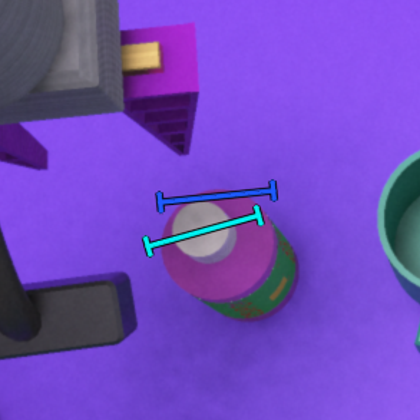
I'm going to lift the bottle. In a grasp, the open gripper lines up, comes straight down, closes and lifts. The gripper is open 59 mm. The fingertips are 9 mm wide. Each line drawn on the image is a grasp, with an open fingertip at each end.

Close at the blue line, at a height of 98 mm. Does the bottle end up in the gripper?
No
